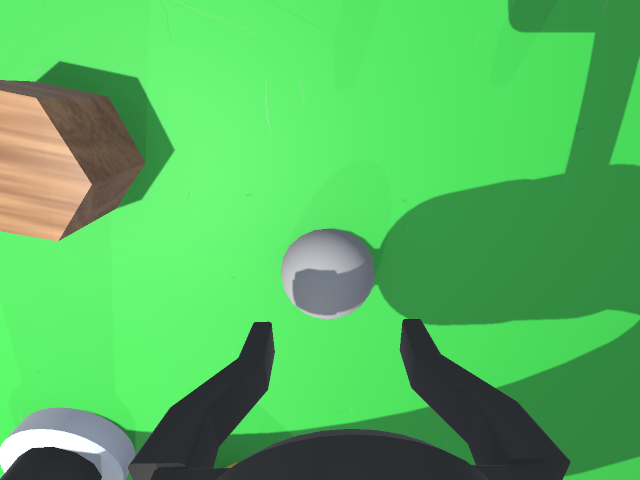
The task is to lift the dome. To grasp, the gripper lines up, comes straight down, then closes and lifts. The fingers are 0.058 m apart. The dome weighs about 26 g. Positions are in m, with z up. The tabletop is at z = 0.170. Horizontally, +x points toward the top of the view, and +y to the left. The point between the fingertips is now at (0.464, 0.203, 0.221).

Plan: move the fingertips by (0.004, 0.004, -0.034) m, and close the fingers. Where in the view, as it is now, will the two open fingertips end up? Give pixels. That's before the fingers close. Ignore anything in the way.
(274, 289) and (381, 287)

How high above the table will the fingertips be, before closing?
0.018 m

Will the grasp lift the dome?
No.
